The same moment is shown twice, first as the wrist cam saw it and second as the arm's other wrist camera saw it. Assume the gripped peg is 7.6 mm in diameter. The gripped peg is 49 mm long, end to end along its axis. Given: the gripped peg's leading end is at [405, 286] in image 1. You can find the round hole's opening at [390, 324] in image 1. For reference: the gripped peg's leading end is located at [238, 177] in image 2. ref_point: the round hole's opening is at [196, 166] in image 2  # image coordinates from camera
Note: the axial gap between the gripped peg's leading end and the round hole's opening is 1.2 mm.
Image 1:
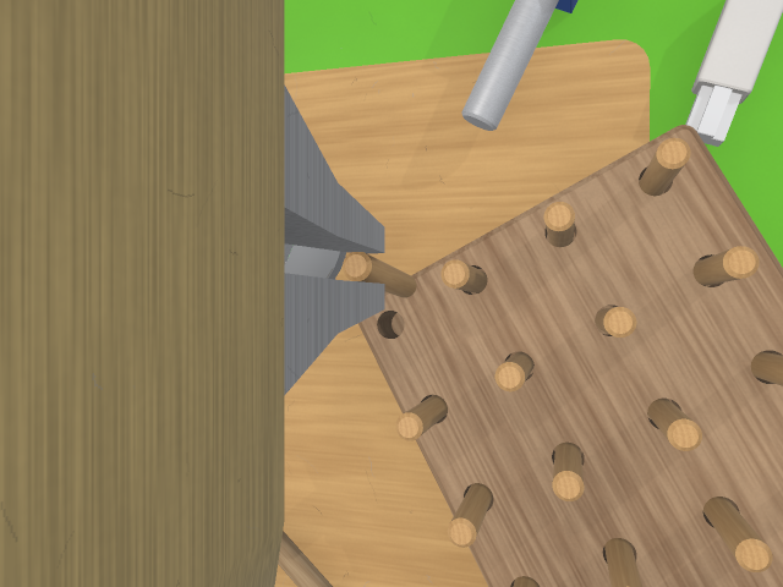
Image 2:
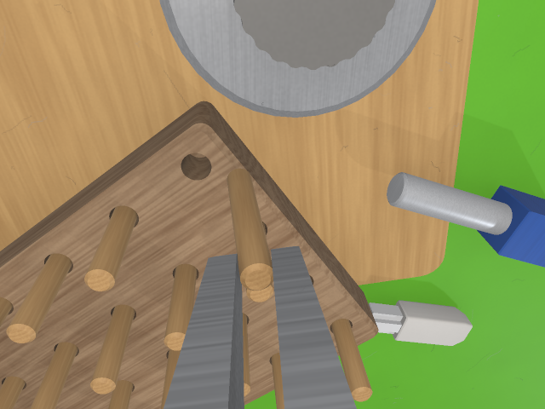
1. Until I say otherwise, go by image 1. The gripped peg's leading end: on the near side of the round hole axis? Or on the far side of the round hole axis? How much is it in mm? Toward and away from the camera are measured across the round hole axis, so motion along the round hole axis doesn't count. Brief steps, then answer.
Image 1: tip at [405, 286], round hole at [390, 324]
Image 2: tip at [238, 177], round hole at [196, 166]
Let g be the gap along the axis, d the offset away from image 1's camera, and s the offset downward in image 1
s ≈ -12.6 mm
In image 1 it looks -5.6 mm out along the axis: 0.28 g + 0.95 d + 0.11 s = -5.6
In image 2 it looks 1.4 mm out along the axis: 0.44 g - 0.86 d + 0.26 s = 1.4
Solving: g = 1.2 mm, d = -4.8 mm
Answer: Near side, 4.8 mm
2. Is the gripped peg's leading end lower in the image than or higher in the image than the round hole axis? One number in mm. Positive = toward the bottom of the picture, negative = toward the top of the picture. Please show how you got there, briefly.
Tip at [405, 286], round hole at [390, 324]
Gap along the axis ≈ 1.2 mm
Pushed straight in, it lands at [406, 286]
Its miss has a component of 39.0 px toward the top of the picture
Scale that way ≈ 3.1 px/mm
Offset = 39.0 / 3.1 = 12.6 mm
Answer: -12.6
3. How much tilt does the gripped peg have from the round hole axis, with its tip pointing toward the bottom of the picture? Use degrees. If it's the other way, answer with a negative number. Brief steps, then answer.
Tip at [405, 286]
30 mm back along its center line: [378, 274]
If it were straight, that would be at [377, 281]
The difference has a component of 6.7 px toward the top of the picture
At about 3.66 px/mm, that's 6.7 / 3.66 = 1.8 mm
Its rear end leans asin(1.8 / 30) = 3° that way, so its tip points toward the bottom of the picture
Answer: 3
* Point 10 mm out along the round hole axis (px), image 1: [381, 325]
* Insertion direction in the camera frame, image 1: [0.28, 0.03, 0.96]
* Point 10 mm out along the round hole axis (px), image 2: [194, 181]
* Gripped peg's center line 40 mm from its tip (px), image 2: [253, 255]
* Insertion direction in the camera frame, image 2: [-0.09, -0.51, 0.86]
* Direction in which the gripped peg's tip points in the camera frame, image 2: [-0.15, -0.50, 0.85]
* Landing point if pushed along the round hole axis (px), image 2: [238, 176]
